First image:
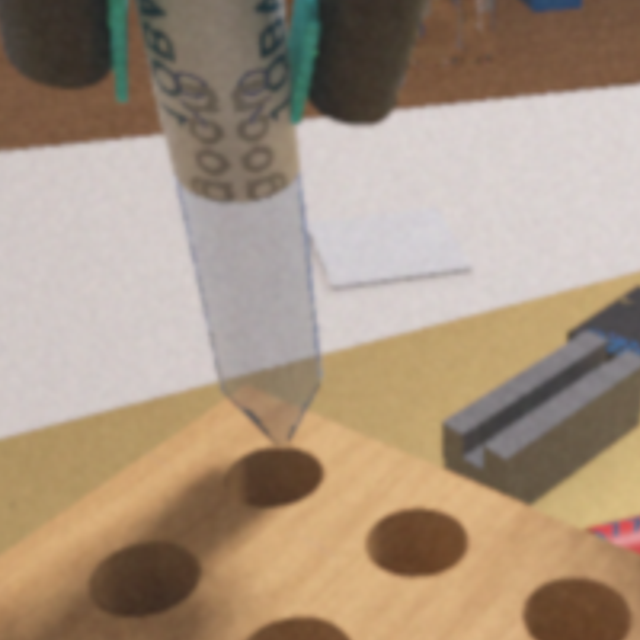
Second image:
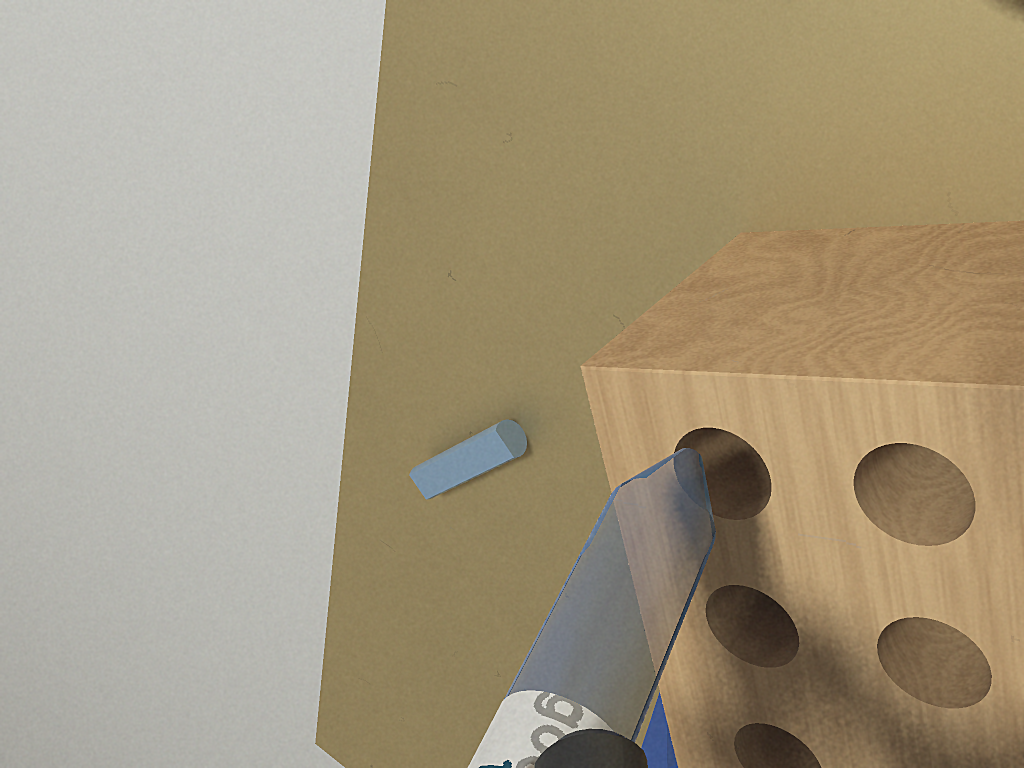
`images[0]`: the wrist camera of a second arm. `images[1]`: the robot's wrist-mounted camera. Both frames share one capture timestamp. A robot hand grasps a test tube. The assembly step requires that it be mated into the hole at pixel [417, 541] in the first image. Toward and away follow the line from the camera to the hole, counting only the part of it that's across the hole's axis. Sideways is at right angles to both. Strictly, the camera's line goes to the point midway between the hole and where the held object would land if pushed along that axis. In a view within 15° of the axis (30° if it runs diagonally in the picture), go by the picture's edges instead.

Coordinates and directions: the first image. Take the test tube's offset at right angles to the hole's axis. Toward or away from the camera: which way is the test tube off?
Away from the camera
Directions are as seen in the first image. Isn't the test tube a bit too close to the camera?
No
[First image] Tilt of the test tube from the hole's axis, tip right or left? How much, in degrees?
left, 1 degree
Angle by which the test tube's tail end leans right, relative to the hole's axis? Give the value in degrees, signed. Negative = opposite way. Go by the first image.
1
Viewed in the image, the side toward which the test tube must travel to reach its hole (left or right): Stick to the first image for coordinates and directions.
Right
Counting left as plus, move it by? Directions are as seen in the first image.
-20.0 mm
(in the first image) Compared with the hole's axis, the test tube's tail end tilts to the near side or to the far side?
near side
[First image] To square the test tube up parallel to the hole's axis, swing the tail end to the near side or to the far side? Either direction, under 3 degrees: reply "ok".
far side
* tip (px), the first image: [280, 435]
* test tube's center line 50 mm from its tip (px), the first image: [239, 182]
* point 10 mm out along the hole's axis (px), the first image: [414, 493]
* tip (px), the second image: [689, 458]
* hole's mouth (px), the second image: [912, 495]
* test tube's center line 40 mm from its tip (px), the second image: [599, 655]
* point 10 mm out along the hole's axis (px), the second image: [889, 534]
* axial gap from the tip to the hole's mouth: 4.3 mm
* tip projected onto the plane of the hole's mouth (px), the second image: [702, 444]
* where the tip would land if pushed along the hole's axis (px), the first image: [283, 455]
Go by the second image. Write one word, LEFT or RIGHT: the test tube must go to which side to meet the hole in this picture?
RIGHT
